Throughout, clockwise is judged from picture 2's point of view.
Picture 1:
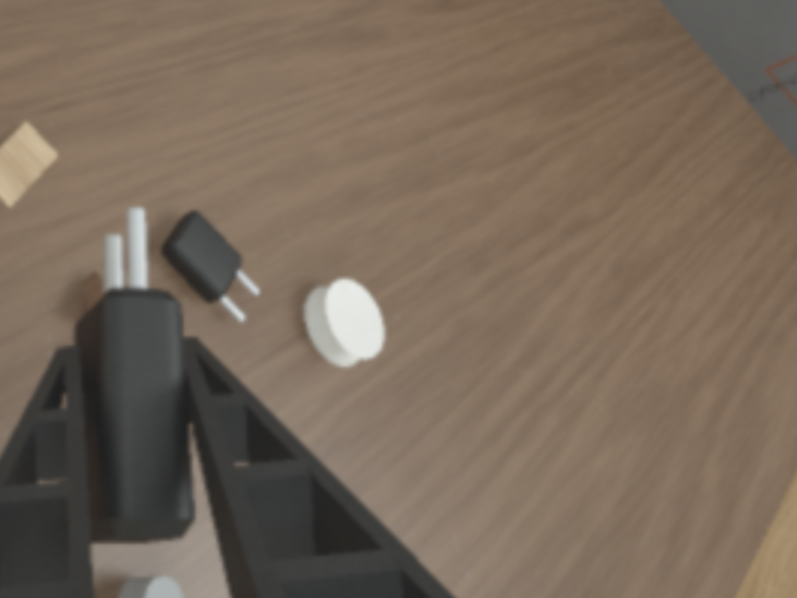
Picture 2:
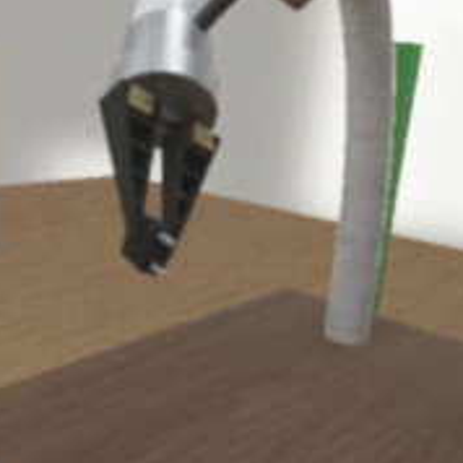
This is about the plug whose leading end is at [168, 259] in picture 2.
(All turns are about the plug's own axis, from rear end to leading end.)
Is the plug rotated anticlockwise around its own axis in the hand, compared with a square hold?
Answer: yes

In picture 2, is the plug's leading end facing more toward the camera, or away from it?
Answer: toward
